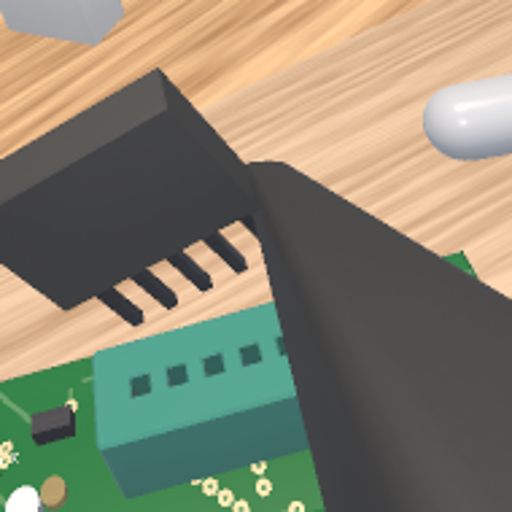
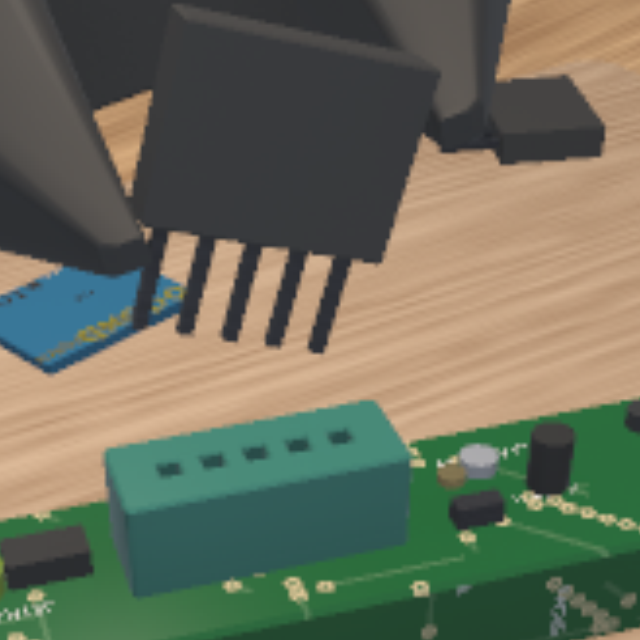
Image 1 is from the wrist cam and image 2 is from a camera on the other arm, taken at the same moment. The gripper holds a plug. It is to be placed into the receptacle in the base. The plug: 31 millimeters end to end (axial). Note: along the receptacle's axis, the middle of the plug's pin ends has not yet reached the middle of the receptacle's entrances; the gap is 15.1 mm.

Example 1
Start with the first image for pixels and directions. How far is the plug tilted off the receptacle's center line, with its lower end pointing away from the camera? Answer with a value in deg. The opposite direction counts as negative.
2
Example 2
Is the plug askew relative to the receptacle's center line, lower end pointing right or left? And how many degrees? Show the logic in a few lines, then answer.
Lower end at (206, 284)
30 mm back along its center line: (62, 153)
If it were straight, that would be at (141, 102)
The difference has a component of 91.4 px left
At about 9.54 px/mm, that's 91.4 / 9.54 = 9.6 mm
Its top leans asin(9.6 / 30) = 19° that way, so its lower end points right
Answer: right, 19°
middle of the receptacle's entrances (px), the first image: (213, 363)
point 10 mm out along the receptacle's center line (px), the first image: (195, 316)
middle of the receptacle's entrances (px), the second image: (255, 451)
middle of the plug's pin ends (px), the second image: (228, 339)
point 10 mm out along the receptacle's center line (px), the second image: (253, 375)
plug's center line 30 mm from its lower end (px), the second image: (305, 50)
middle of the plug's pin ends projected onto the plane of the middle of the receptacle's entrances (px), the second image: (233, 456)
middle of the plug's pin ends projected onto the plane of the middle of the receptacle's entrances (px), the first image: (232, 357)
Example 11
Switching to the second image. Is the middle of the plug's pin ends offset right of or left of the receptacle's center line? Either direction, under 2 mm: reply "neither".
left
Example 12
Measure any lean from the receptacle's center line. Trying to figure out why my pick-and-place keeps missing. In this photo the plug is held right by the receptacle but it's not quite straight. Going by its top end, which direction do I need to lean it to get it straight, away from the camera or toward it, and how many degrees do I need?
Toward the camera, 9°
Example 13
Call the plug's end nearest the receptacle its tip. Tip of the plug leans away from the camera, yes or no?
No
